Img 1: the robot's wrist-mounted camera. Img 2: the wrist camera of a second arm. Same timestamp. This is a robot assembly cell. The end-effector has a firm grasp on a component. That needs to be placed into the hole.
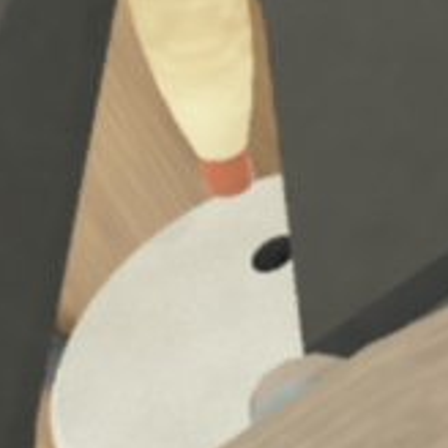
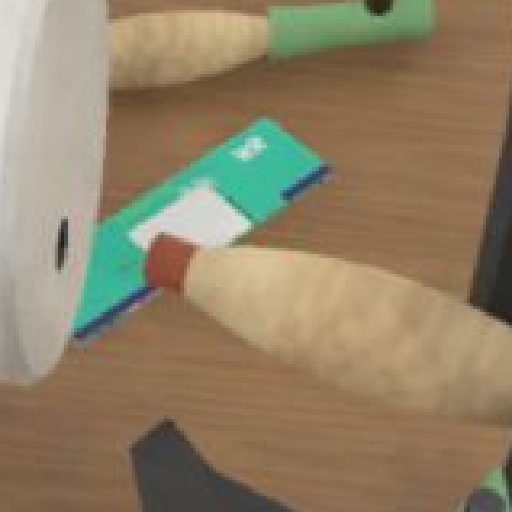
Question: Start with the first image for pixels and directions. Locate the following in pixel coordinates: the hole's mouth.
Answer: (274, 253)
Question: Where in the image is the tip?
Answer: (229, 183)
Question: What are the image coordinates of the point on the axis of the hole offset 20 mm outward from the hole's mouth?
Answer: (203, 128)
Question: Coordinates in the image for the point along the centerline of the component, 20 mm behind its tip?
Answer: (197, 41)
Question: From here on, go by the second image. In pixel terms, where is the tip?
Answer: (152, 256)
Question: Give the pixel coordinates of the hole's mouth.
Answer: (62, 244)
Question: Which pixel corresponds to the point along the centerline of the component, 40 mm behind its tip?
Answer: (478, 370)
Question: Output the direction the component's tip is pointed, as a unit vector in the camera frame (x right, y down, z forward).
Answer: [-0.89, -0.37, 0.28]
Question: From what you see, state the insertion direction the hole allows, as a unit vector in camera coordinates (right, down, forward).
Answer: [-0.97, -0.14, 0.18]
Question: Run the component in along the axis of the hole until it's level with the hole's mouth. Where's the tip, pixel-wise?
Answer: (64, 246)
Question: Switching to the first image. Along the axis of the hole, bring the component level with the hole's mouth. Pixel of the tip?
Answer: (267, 249)
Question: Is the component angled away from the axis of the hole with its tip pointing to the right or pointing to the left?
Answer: left
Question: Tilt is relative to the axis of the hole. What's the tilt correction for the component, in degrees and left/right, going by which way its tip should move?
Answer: 14.8° right
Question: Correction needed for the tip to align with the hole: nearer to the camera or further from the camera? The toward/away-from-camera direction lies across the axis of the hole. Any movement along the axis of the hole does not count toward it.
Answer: nearer
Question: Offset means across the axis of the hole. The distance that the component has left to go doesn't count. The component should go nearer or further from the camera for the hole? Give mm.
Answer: Nearer, 1.5 mm.
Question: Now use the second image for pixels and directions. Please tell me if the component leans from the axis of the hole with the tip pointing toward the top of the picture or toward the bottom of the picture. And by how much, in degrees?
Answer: up, 12.1 degrees
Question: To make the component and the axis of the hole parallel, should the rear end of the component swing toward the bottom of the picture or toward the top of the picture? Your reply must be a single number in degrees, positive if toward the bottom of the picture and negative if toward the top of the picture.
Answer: -12.1
